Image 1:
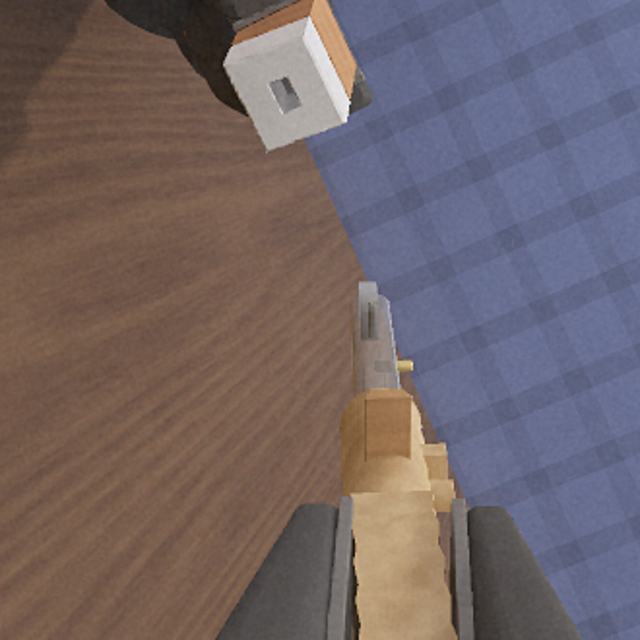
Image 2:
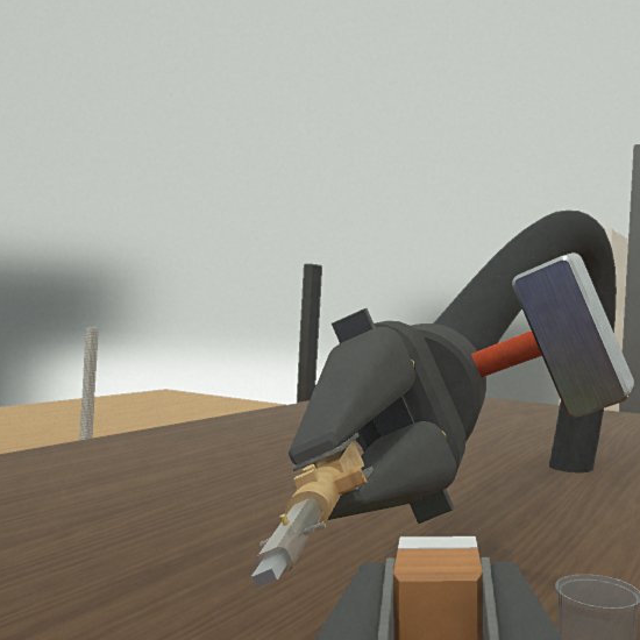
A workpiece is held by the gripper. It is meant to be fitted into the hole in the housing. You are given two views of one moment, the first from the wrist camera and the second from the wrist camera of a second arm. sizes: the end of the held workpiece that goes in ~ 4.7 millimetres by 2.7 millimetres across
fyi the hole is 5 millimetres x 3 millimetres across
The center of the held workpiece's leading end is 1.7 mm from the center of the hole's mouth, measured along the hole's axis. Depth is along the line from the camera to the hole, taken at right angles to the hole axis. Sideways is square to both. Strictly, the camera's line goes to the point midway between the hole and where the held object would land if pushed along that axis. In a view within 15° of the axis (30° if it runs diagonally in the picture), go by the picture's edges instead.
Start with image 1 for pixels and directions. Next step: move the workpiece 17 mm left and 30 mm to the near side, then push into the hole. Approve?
No. Swing the workpiece's tail end 5 deg left and 7 deg to the far side, pivoting on its leading end. Twist it 23 deg counterclockwise, as seen from its tail end. Then make that move, and guide it straight in.

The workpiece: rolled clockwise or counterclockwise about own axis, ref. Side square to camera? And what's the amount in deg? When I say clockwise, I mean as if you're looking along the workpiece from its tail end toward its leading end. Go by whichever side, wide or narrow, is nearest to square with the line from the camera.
Clockwise, 5 deg

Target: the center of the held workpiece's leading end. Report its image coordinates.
(367, 295)

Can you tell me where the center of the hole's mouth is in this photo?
(284, 95)

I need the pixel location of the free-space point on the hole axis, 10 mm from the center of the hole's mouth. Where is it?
(276, 124)

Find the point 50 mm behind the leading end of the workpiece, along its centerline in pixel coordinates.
(387, 492)

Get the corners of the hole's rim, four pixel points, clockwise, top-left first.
(268, 84), (287, 77), (301, 106), (282, 113)

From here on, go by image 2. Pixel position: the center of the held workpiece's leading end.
(264, 578)

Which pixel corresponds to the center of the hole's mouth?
(437, 569)

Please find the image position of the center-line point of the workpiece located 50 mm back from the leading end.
(318, 493)

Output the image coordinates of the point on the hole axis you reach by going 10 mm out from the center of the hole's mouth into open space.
(437, 554)

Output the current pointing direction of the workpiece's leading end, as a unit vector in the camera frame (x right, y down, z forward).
[-0.04, 0.08, -1.00]

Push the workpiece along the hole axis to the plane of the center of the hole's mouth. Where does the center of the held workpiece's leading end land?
(262, 580)

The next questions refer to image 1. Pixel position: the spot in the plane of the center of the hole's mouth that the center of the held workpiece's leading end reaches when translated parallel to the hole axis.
(367, 289)

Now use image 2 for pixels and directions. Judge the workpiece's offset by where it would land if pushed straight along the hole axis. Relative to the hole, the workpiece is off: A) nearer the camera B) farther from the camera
B
